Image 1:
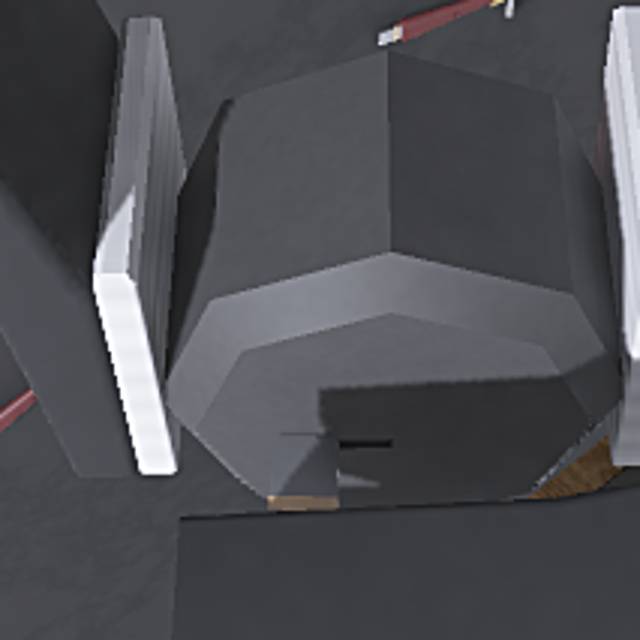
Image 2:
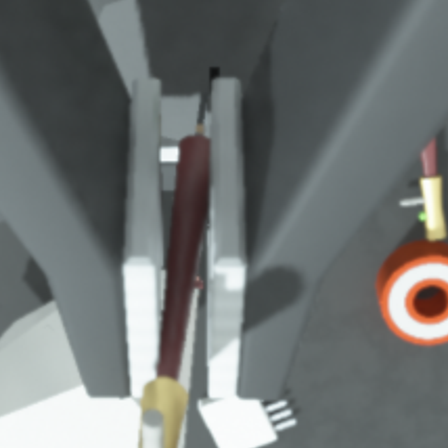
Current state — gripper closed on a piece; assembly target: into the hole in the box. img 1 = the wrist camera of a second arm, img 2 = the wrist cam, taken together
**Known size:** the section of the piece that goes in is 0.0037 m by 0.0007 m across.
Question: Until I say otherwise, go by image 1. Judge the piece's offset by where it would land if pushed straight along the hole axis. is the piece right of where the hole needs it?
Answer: no

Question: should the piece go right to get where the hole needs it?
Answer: yes

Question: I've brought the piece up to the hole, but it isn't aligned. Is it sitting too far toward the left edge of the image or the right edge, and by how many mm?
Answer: The left edge, 3 mm

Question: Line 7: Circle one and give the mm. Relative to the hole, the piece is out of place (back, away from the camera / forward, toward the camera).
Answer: Forward, toward the camera, 1 mm

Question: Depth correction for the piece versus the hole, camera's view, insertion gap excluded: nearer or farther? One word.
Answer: farther

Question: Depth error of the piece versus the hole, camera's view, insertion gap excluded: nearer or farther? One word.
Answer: nearer

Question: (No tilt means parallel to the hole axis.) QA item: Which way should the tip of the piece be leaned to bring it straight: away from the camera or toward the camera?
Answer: The tip should be leaned 6° toward the camera.

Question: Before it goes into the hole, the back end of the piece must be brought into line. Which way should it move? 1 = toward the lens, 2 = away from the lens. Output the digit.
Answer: 2

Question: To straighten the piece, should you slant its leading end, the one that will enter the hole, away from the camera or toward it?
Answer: toward
